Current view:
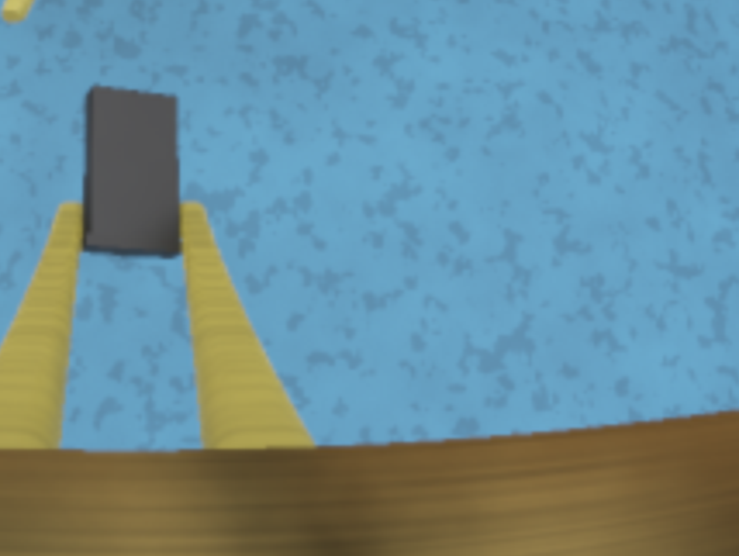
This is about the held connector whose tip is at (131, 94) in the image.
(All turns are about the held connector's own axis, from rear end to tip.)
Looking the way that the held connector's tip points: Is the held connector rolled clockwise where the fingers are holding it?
Yes
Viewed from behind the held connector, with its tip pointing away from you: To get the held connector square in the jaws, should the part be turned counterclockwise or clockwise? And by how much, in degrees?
Counterclockwise, 20°
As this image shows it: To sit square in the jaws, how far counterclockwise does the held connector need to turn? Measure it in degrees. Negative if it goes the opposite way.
20
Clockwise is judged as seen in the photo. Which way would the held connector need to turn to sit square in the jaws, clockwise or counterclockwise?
Counterclockwise
